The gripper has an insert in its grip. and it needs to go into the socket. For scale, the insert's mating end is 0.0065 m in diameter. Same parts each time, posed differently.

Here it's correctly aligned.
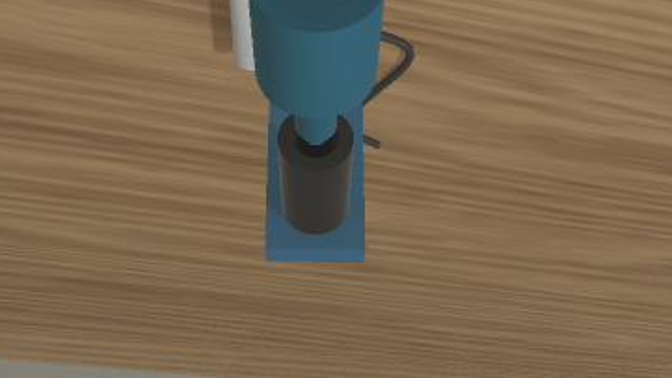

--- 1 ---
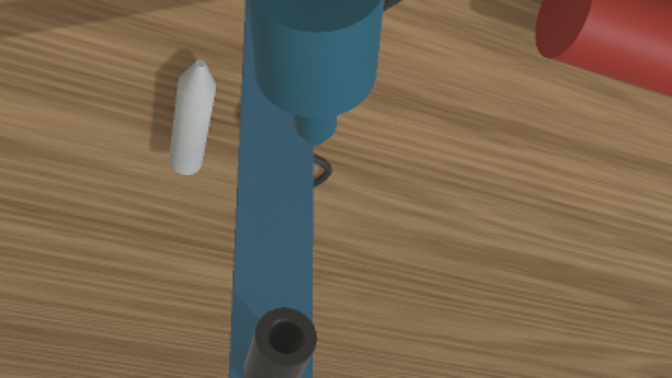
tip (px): (315, 137)
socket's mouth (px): (286, 336)
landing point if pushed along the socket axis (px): (278, 255)

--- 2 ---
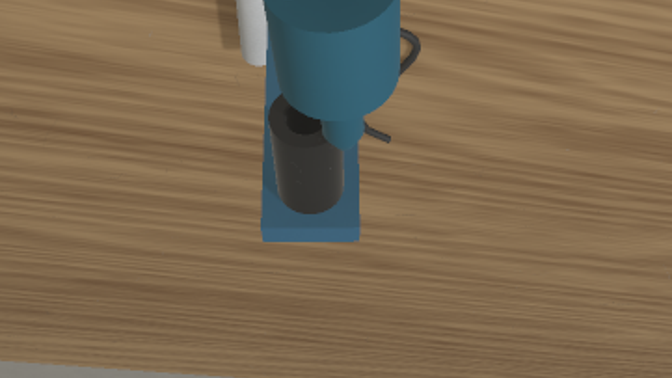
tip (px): (344, 142)
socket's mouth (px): (305, 116)
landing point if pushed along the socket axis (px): (344, 144)

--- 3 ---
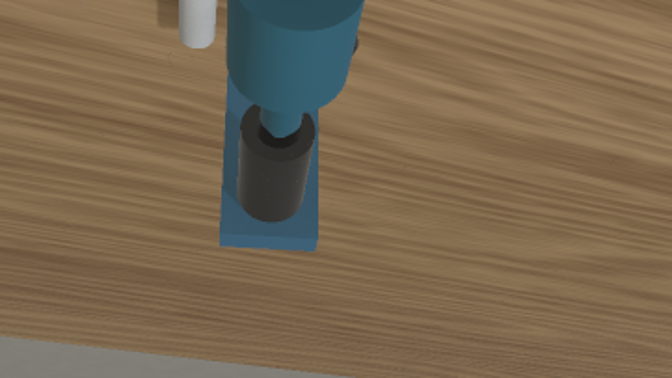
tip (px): (279, 130)
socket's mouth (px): (278, 129)
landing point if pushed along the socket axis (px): (278, 139)

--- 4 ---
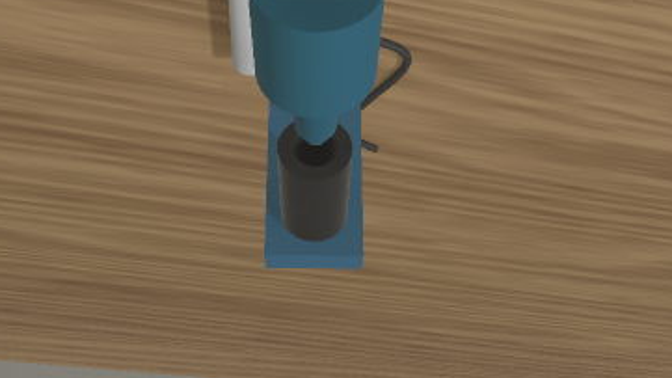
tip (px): (315, 137)
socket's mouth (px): (314, 147)
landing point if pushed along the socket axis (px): (315, 147)

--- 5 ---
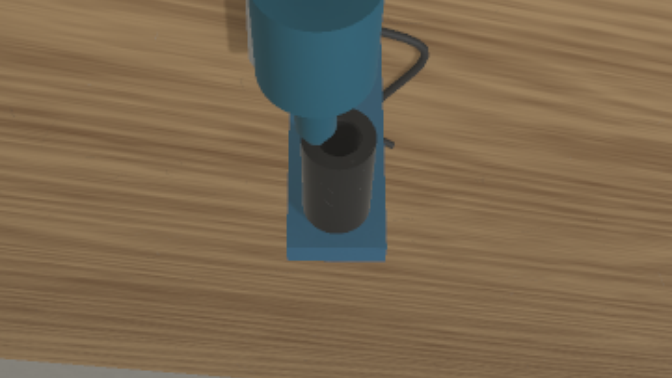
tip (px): (315, 137)
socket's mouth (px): (338, 137)
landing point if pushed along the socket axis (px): (315, 138)
